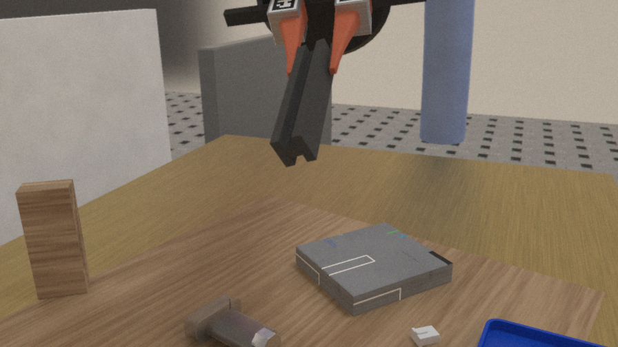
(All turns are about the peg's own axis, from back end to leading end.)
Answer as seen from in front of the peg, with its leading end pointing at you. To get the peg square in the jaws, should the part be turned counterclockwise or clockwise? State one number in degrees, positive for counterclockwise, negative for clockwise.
-16
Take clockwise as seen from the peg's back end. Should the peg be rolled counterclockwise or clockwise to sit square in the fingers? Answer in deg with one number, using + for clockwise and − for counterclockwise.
-16
